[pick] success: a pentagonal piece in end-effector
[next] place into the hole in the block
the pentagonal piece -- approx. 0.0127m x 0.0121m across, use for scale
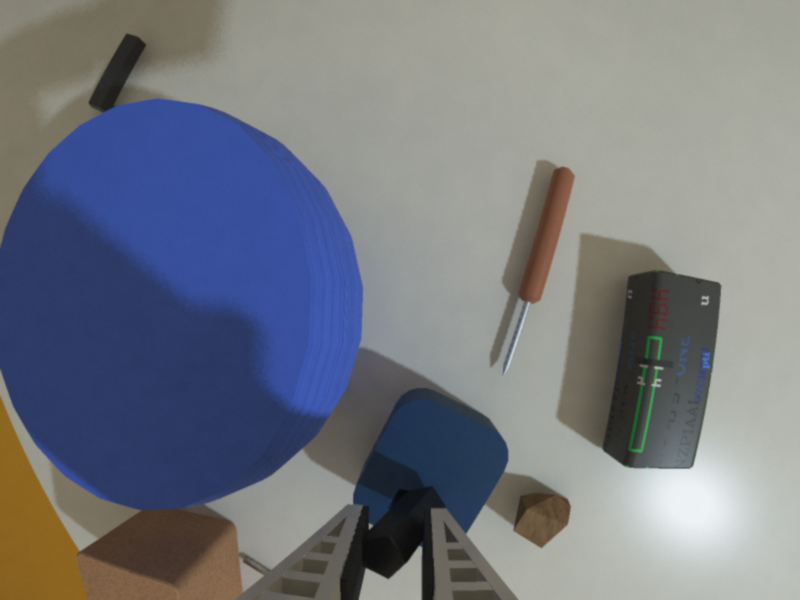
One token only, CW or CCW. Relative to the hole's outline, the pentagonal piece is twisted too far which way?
CCW
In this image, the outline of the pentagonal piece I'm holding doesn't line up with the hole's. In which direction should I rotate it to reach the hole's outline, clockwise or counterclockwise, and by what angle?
Clockwise, 25°.
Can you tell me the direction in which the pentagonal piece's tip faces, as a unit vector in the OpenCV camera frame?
[0.32, 0.08, 0.94]
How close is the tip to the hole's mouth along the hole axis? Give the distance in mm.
4.5 mm
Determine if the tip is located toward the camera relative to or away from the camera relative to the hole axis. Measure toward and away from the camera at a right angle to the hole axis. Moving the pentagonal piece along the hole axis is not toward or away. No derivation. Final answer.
Toward
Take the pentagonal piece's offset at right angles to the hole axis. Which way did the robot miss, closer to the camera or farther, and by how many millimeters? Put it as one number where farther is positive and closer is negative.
-3.1 mm
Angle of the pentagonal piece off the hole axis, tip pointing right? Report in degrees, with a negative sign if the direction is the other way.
16
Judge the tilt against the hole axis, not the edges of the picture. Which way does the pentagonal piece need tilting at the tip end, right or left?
Left
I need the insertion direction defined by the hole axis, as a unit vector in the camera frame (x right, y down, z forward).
[0.04, 0.04, 1.00]
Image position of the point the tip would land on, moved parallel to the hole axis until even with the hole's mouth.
(425, 497)
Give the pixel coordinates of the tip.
(425, 503)
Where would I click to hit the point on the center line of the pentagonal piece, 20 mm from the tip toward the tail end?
(405, 527)
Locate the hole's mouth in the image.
(408, 505)
